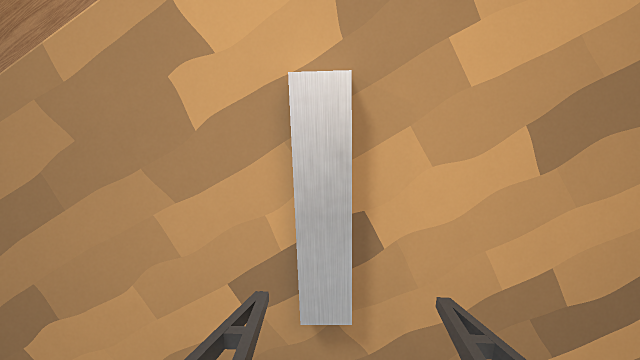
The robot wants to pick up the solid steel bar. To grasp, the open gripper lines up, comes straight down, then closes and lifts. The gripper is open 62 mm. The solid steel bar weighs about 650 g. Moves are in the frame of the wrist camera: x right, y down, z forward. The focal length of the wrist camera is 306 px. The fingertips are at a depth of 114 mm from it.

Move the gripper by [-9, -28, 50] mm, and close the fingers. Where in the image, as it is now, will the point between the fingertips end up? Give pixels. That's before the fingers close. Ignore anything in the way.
[326, 210]

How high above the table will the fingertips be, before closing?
24 mm

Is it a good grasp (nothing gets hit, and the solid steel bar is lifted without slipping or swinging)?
No
